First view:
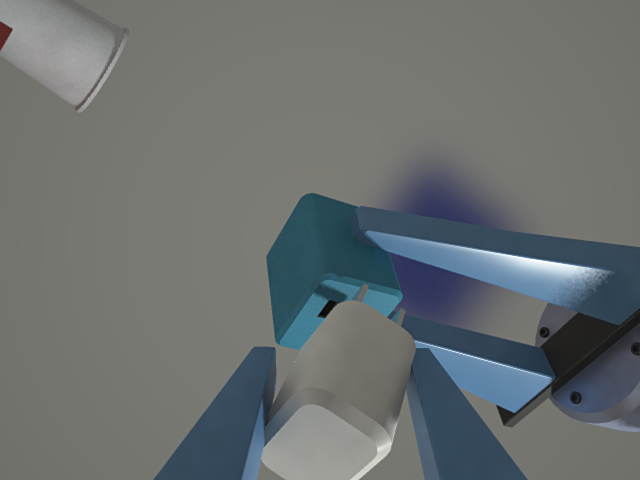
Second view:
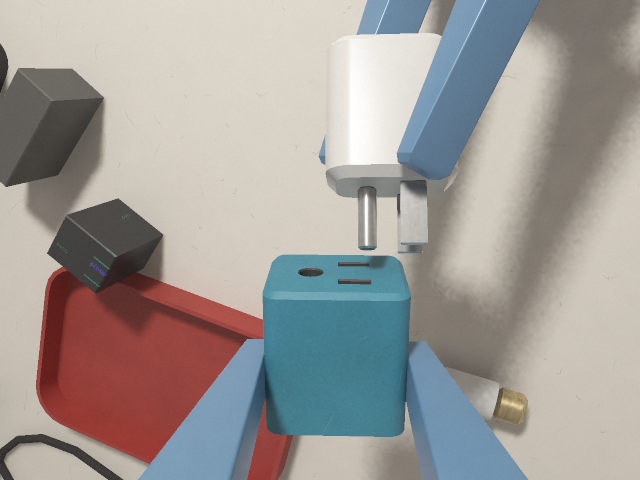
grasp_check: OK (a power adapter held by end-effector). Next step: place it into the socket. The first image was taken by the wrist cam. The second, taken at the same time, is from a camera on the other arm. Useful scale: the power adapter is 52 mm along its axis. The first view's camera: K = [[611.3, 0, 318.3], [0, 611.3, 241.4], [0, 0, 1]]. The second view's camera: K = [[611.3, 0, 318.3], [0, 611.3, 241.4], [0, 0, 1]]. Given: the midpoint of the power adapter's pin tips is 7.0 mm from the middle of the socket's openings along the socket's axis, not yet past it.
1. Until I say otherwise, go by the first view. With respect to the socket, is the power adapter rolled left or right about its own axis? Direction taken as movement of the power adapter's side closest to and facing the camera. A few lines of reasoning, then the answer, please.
Across its tip, its midline runs from (349, 300) to (390, 327)
Matched to the socket, that would run from (349, 300) to (390, 326)
So it's rolled about 2° right
Answer: right
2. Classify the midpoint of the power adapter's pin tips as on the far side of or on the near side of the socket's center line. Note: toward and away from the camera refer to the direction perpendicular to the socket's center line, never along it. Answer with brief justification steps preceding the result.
The first view: tip at (369, 313), socket at (338, 323)
The second view: tip at (391, 249), socket at (333, 272)
Let g be the gap along the axis, d the offset away from the first view's camera, and s the offset to the right in the first view
s ≈ 10.0 mm
In the first view it looks -1.0 mm out along the axis: 0.79 g + 0.62 d - 0.02 s = -1.0
In the second view it looks 5.9 mm out along the axis: 0.94 g - 0.21 d - 0.28 s = 5.9
Solving: g = 7.0 mm, d = -10.2 mm
Answer: near side
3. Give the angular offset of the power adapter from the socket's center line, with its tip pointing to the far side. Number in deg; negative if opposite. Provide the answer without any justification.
+18
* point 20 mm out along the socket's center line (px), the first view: (349, 377)
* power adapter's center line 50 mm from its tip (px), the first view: (319, 445)
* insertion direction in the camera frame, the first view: [-0.14, -0.68, 0.72]
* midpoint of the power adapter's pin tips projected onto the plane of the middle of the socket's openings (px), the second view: (390, 275)
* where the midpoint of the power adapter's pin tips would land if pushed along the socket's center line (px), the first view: (365, 295)
